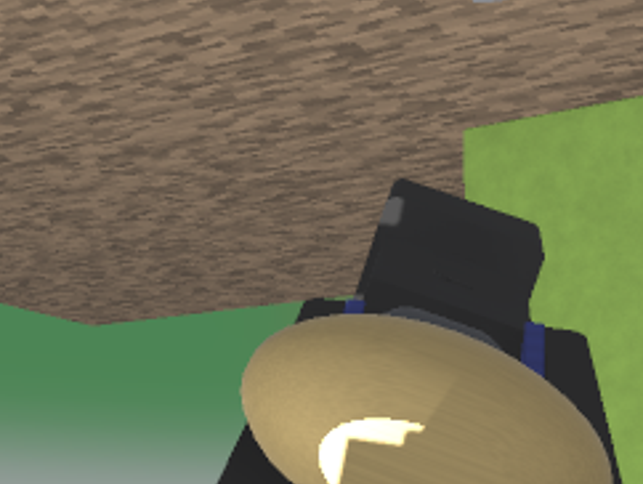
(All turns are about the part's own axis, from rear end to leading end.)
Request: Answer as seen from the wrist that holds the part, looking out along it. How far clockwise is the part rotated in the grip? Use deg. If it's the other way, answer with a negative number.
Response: 13
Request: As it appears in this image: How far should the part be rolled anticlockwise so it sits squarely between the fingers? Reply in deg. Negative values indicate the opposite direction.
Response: 13
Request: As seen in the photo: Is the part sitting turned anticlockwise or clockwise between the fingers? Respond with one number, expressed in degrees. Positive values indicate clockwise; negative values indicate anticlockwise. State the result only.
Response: 13
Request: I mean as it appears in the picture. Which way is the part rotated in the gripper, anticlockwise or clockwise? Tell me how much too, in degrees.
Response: Clockwise, 13°
